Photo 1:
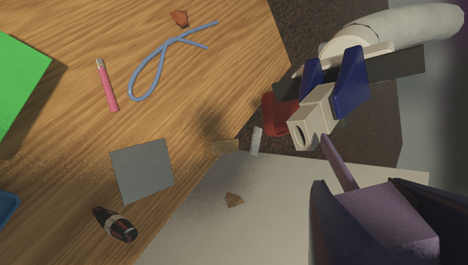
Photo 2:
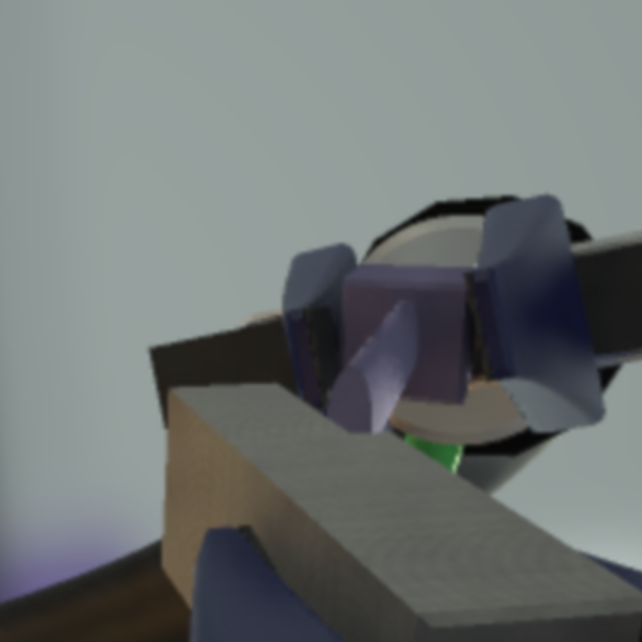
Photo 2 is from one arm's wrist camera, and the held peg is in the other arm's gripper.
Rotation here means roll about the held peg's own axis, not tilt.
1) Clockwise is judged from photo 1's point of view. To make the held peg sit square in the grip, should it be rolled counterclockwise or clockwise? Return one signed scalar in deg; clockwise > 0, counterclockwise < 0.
15.9

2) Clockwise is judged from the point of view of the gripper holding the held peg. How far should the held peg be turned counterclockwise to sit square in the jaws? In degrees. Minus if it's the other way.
-15.9

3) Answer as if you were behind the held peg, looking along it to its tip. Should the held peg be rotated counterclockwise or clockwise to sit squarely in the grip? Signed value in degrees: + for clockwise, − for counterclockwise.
15.9
